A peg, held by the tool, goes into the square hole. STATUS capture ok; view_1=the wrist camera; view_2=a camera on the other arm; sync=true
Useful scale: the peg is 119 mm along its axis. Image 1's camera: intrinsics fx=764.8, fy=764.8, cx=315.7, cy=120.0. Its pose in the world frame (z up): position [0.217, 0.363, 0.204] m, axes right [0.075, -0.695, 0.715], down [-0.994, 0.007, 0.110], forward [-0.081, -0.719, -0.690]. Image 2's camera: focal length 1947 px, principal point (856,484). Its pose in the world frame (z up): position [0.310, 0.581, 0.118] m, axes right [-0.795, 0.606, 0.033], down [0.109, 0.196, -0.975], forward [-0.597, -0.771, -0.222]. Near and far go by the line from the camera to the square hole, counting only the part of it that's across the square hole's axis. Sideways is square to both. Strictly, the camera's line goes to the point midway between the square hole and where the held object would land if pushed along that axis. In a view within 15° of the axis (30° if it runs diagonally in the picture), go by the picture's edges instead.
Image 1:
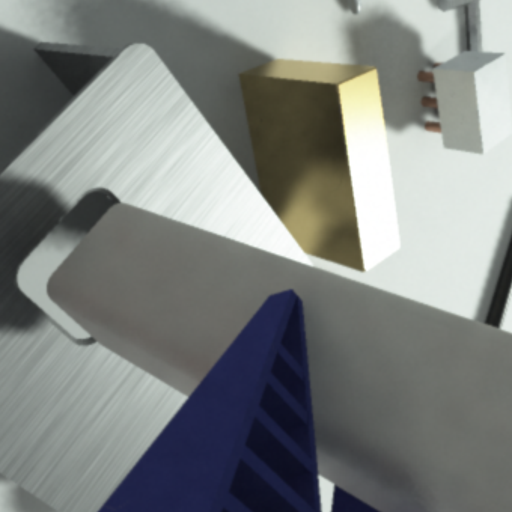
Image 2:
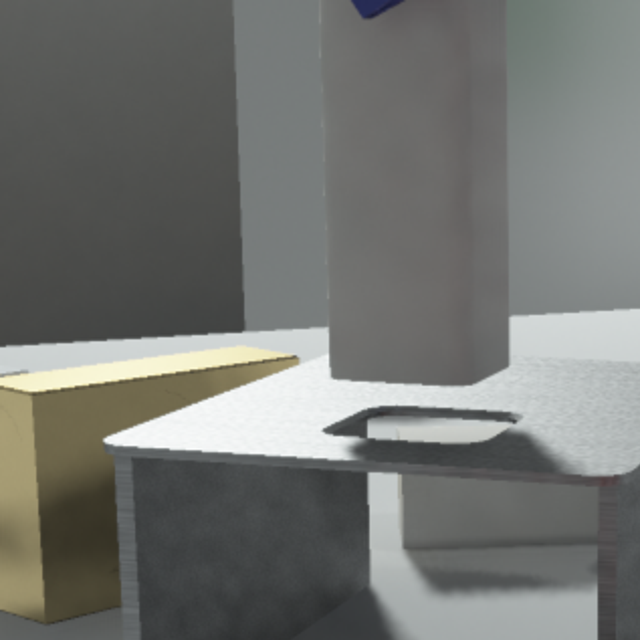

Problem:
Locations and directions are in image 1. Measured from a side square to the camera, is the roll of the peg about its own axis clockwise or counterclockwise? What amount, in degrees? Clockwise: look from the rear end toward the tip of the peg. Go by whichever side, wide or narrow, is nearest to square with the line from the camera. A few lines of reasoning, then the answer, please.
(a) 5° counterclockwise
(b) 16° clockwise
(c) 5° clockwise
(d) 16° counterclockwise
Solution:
Across its tip, its midline runs from (77,323) to (153,231)
Square to the camera, that would run from (88,330) to (143,223)
So it's rolled about 16° clockwise
Answer: b
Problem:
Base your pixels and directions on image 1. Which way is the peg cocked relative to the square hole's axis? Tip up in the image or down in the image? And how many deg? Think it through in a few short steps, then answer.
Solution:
Tip at (116,275)
50 mm back along its center line: (270,347)
If it were straight, that would be at (270,347)
The difference has a component of 0.6 px up in the image
At about 5.99 px/mm, that's 0.6 / 5.99 = 0.1 mm
Its rear end leans asin(0.1 / 50) = 0° that way
Answer: 0°
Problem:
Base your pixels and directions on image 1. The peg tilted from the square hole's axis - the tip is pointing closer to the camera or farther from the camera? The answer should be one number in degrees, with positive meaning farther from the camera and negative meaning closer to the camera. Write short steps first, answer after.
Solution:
If it were straight, the peg would be seen about 36° from end-on
It's seen about 36° from end-on
Its rear end leans 36 - 36 = 0°
Answer: 0
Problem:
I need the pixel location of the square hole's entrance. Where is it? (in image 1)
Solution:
(93,267)
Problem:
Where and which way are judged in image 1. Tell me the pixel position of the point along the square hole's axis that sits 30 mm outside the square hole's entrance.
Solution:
(170,303)
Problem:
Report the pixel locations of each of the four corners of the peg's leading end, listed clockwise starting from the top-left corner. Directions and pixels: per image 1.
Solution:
(121,195), (183,264), (112,354), (38,288)
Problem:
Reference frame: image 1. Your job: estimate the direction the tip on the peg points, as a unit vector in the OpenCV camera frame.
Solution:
[-0.72, -0.11, 0.69]
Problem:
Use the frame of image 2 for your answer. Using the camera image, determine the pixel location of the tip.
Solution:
(421,371)
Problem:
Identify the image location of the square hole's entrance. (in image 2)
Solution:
(425,423)
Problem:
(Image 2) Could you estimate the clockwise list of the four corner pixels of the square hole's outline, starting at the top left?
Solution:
(317,433), (379,404), (525,413), (475,443)
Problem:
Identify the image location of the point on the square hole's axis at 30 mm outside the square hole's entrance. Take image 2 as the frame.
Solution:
(422,249)
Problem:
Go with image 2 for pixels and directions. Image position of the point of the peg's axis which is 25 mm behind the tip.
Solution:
(419,225)
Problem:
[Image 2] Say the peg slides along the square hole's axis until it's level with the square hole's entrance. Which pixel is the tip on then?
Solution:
(422,423)
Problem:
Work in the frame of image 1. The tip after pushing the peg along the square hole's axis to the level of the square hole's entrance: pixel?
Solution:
(95,265)
